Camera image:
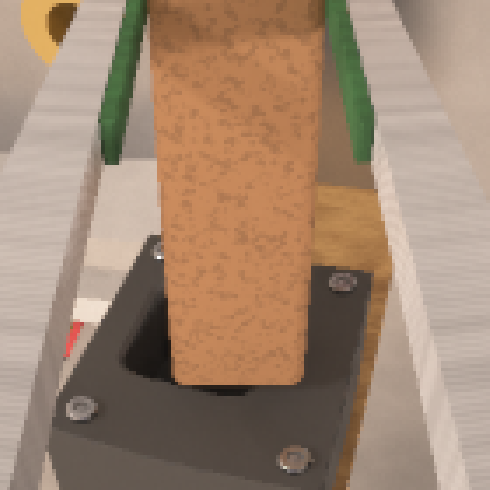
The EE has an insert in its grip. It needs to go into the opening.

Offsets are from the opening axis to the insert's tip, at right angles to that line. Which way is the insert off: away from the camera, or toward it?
toward

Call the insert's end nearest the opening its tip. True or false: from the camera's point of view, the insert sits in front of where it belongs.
True

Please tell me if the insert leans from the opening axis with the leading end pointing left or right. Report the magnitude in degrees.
0.0°

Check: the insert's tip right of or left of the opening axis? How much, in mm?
7 mm right

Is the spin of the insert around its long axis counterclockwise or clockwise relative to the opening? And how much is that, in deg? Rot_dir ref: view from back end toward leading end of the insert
15.5° counterclockwise
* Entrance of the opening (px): (202, 335)
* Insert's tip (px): (238, 338)
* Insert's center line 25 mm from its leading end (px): (238, 246)
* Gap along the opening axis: 6 mm
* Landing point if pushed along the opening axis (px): (238, 356)
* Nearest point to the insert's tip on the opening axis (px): (201, 317)
